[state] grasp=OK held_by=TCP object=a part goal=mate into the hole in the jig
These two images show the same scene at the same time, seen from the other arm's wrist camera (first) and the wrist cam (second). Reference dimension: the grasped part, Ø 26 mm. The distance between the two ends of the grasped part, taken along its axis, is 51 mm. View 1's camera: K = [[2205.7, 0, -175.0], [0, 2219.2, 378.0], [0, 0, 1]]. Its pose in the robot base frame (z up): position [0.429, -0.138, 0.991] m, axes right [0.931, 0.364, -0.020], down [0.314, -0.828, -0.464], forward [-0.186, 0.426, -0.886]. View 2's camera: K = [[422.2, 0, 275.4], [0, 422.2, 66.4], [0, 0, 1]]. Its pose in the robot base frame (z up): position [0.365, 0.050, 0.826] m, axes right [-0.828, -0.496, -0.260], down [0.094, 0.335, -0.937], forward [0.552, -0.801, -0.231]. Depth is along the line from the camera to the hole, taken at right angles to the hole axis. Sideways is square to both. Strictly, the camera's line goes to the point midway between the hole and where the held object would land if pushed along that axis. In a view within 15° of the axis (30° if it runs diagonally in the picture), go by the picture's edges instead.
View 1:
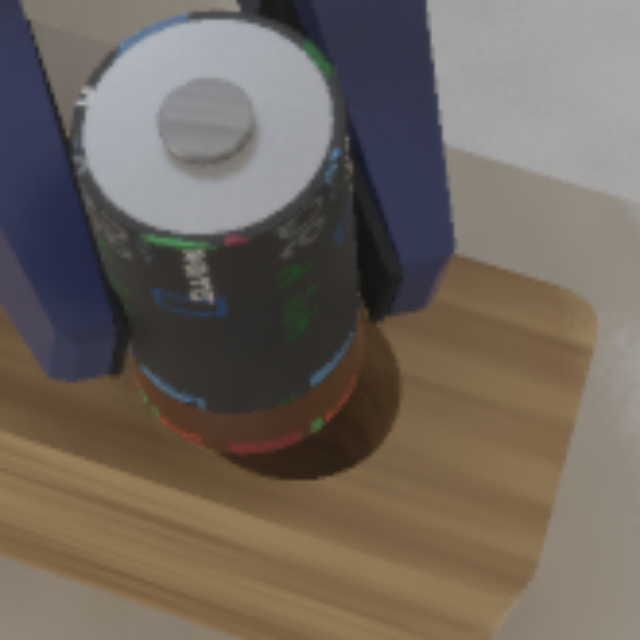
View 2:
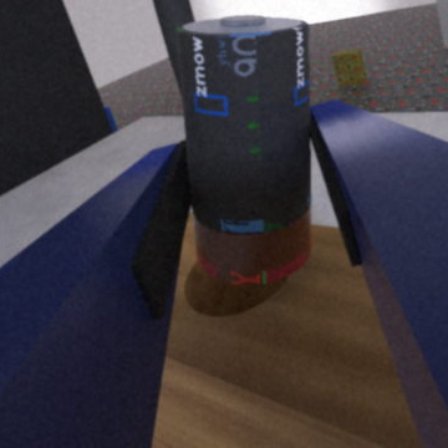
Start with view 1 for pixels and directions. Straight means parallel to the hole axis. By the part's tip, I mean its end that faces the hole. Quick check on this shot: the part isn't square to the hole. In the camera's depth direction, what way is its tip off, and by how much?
Away from the camera, 7°

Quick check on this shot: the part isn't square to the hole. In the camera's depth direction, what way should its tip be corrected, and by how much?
Toward the camera, 7°

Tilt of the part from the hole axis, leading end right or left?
Right

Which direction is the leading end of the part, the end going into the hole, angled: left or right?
right
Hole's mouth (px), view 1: x=287, y=377
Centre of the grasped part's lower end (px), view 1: x=246, y=349
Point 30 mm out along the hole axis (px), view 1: x=334, y=244
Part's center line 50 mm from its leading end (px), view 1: x=206, y=124
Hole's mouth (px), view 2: x=239, y=269
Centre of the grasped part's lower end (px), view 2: x=254, y=244
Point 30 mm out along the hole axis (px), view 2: x=200, y=154
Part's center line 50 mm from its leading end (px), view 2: x=243, y=23
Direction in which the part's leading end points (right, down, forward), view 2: [0.03, 0.97, 0.24]
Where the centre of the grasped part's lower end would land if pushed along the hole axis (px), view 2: x=261, y=267
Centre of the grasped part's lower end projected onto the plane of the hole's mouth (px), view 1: x=238, y=375
